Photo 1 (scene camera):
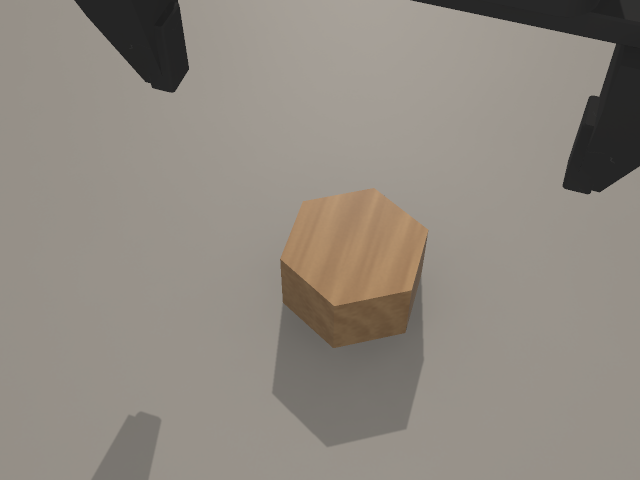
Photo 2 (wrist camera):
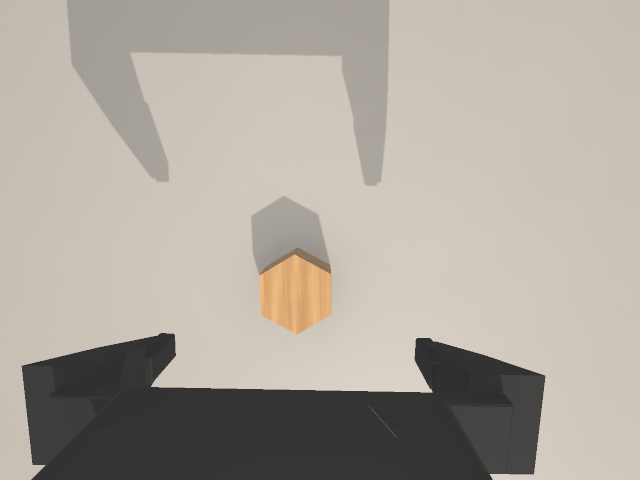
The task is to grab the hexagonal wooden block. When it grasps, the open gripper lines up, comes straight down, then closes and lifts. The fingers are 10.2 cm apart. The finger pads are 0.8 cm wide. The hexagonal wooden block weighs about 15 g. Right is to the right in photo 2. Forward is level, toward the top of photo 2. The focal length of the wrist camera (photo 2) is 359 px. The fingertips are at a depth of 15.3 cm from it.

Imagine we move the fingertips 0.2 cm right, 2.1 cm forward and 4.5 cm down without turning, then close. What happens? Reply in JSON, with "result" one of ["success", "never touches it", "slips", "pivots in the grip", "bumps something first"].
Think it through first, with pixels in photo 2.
Open fingertips: (210, 271) and (398, 275)
Their height above the table: 1.0 cm
Way in: clear.
The fingers overlap it by 1.1 cm from their tips.
Width at the pads: 3.6 cm
Once gripped, the pads press on it head-on.
Weight: about 15 g
Center of mass: (297, 289), 0.9 cm horizontally from the middle of where it's gripped
The pads can hold that.
Answer: {"result": "success"}

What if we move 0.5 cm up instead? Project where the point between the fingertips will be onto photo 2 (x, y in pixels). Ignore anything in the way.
(294, 352)
